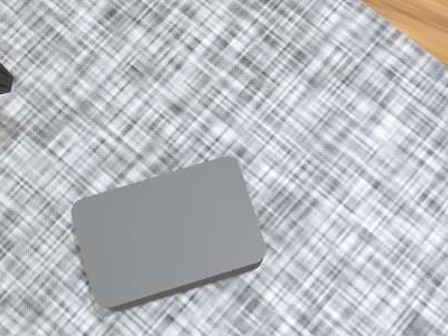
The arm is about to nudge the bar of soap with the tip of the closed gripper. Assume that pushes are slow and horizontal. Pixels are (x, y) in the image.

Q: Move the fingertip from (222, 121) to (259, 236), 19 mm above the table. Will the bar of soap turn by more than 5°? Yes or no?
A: Yes
